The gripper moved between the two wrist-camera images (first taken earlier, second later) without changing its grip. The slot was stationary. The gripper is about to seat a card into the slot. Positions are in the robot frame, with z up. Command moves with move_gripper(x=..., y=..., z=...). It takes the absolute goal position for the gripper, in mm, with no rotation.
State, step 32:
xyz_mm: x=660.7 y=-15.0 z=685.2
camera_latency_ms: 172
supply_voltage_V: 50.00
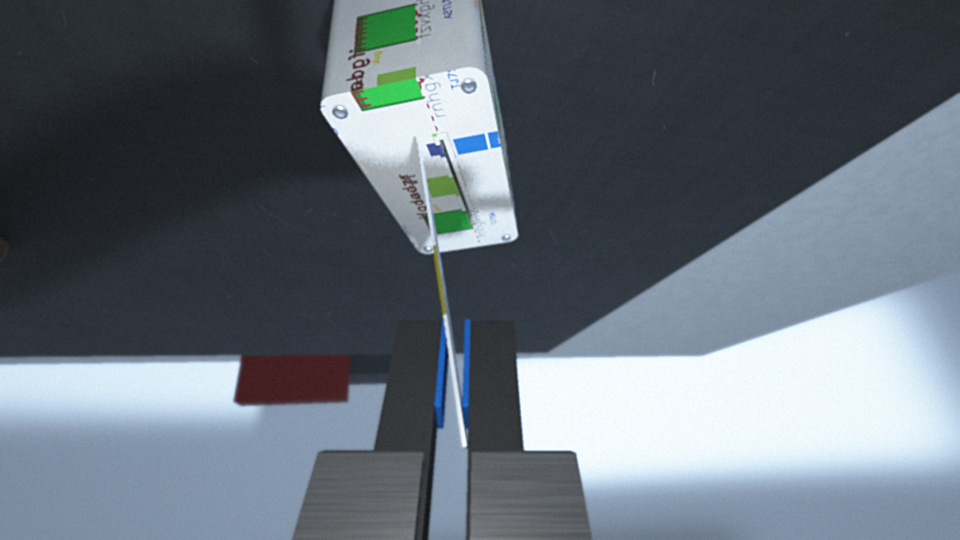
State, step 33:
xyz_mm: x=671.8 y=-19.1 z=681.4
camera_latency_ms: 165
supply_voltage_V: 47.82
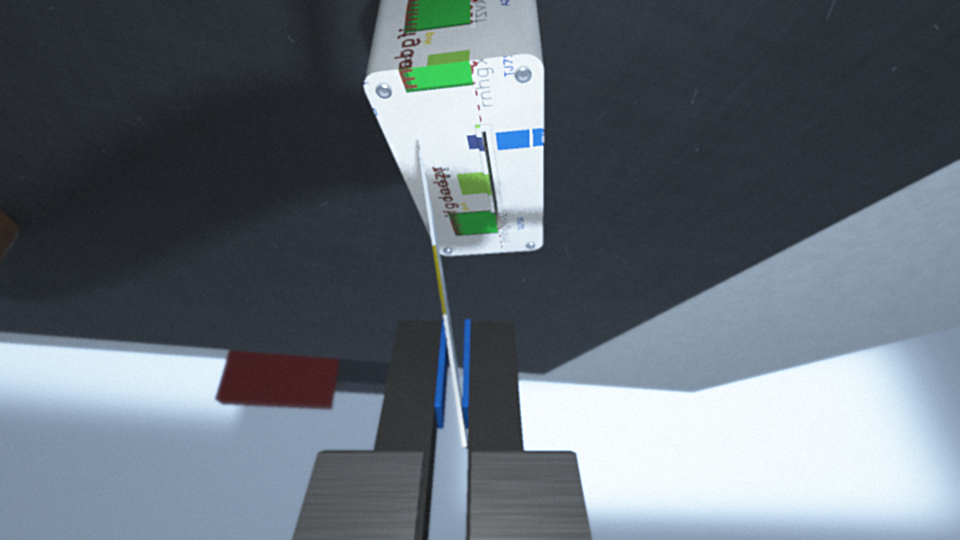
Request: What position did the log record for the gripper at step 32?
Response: x=660.7 y=-15.0 z=685.2
